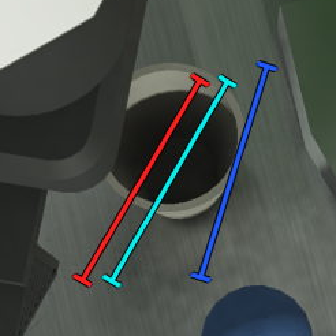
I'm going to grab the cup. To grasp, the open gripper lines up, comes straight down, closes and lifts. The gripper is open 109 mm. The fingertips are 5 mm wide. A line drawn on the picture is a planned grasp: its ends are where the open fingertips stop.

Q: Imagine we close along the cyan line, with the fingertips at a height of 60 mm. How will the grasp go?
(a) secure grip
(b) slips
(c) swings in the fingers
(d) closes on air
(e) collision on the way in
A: a
